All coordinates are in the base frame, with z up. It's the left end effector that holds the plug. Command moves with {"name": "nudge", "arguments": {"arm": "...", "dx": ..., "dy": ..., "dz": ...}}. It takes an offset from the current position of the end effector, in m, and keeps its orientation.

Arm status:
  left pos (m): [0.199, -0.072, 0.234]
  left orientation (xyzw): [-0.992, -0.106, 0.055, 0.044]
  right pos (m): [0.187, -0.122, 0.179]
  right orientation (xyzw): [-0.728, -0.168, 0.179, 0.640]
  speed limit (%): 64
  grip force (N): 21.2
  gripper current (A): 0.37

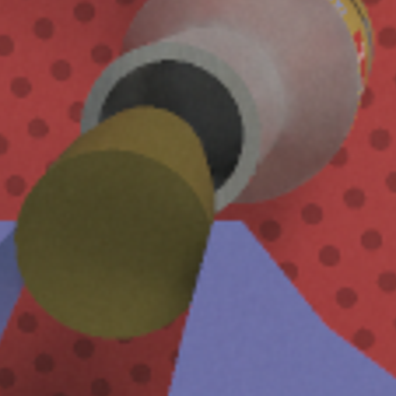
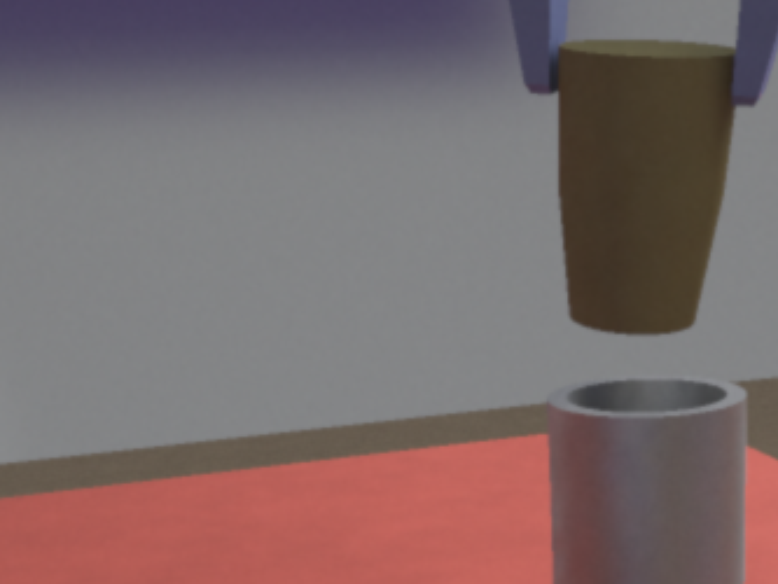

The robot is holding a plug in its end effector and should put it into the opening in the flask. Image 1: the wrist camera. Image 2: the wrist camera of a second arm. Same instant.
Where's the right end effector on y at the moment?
-0.122 m
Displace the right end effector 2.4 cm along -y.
{"name": "nudge", "arguments": {"arm": "right", "dx": 0.000, "dy": -0.024, "dz": 0.000}}
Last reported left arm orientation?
[-0.992, -0.106, 0.055, 0.044]
